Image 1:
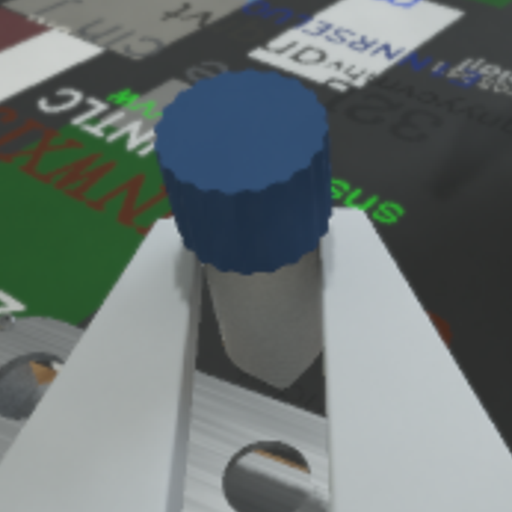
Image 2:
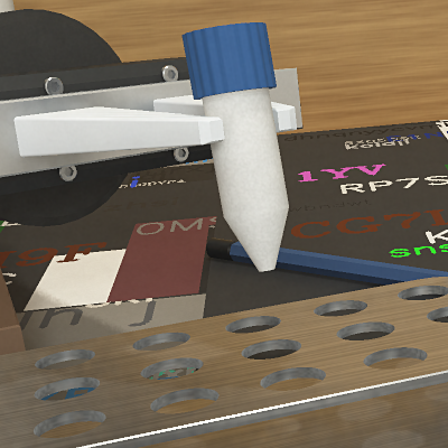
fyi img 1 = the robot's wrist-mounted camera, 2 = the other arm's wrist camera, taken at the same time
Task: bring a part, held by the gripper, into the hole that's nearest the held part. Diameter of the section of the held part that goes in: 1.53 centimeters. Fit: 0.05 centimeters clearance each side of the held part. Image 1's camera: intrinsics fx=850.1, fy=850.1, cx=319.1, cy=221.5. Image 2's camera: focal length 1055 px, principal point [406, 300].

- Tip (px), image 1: [282, 378]
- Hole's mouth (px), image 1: [266, 479]
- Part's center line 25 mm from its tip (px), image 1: [267, 287]
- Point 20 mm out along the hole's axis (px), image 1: [259, 417]
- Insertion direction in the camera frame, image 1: [0.02, 0.72, 0.69]
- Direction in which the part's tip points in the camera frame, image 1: [0.05, 0.63, 0.77]
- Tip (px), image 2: [266, 269]
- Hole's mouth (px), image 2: [293, 378]
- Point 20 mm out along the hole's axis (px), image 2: [282, 300]
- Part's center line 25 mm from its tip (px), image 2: [247, 163]
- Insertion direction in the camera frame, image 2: [0.10, 0.96, 0.27]
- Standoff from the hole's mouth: 29 mm
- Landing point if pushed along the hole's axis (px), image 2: [282, 385]
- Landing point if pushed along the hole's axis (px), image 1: [290, 471]
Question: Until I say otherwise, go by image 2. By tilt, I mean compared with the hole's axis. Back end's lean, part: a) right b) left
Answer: b
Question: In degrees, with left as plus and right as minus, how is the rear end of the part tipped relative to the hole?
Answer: +2°
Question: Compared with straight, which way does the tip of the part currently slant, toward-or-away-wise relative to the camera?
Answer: Toward the camera
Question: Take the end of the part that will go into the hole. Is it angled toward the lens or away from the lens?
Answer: Toward the lens
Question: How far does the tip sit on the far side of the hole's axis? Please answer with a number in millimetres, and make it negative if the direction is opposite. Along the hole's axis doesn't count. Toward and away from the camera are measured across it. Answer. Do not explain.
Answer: -4
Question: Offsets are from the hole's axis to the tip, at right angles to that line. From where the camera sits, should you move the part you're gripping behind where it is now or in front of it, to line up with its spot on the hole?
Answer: Behind
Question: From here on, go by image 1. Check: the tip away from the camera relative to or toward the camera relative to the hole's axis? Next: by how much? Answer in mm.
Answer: Away, 1 mm
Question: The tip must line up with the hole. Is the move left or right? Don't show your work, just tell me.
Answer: Left
